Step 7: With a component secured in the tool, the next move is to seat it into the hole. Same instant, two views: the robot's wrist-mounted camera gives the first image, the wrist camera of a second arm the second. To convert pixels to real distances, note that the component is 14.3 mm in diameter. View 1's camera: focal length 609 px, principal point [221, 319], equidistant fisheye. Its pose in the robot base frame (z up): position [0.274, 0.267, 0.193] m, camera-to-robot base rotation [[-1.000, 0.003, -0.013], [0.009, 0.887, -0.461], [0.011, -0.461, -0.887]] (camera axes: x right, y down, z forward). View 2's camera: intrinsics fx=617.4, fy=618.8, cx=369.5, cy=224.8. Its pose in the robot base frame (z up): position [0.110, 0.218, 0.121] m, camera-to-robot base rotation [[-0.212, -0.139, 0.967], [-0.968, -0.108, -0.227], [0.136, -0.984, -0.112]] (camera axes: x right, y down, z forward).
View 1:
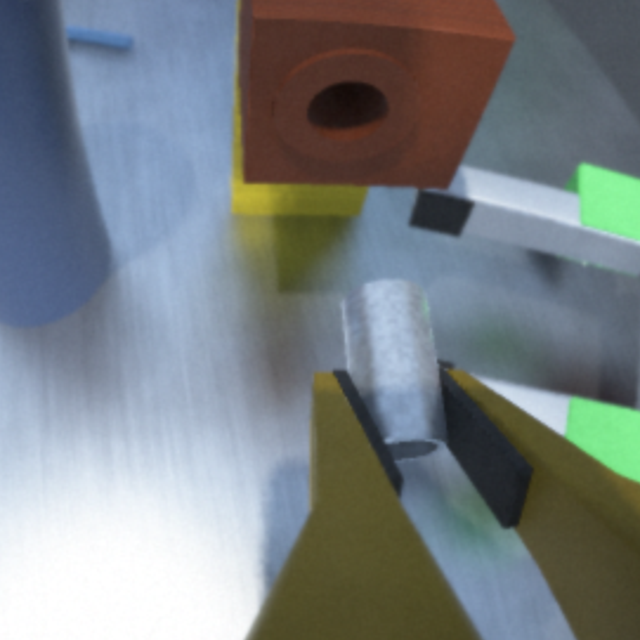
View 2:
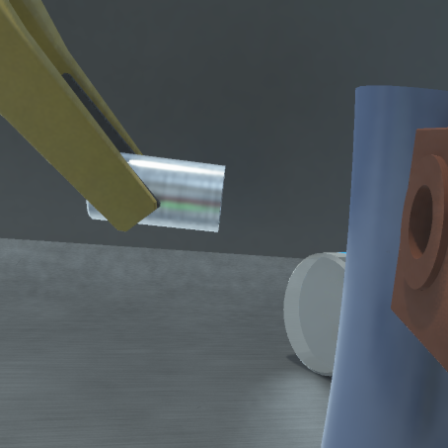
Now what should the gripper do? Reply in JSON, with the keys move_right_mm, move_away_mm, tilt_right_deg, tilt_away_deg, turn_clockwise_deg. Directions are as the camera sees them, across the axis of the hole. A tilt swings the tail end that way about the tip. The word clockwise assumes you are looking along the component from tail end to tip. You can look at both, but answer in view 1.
{"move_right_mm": -0.3, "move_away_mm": -0.1, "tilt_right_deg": 0, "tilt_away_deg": 0, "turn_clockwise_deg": 0}
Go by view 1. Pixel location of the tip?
[383, 301]
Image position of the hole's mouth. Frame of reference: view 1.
[348, 112]
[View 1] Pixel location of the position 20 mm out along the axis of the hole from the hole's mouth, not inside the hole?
[362, 185]
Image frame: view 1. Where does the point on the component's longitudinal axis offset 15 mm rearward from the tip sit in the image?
[394, 385]
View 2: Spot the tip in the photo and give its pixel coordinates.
[221, 198]
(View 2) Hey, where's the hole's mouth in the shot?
[420, 221]
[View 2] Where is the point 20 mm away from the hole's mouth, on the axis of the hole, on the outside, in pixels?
[335, 212]
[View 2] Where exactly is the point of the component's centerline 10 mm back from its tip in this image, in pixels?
[173, 193]
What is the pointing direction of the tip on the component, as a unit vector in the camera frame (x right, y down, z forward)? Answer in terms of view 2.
[0.97, 0.11, 0.22]
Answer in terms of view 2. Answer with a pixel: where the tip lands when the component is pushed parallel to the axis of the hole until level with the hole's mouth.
[420, 221]
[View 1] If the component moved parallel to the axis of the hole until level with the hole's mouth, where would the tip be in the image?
[349, 112]
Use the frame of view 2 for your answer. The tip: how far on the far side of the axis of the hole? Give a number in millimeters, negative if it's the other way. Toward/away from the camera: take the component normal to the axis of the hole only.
-0.3
